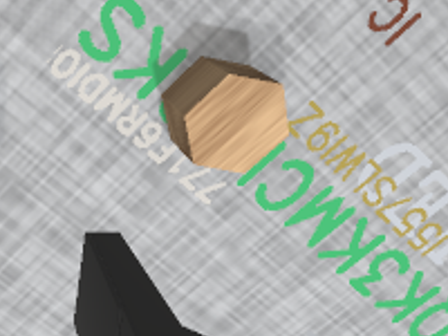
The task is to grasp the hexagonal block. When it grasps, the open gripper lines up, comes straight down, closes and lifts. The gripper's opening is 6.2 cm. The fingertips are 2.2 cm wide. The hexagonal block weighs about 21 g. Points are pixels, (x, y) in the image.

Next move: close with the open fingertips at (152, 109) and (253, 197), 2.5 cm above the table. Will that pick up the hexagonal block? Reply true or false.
true
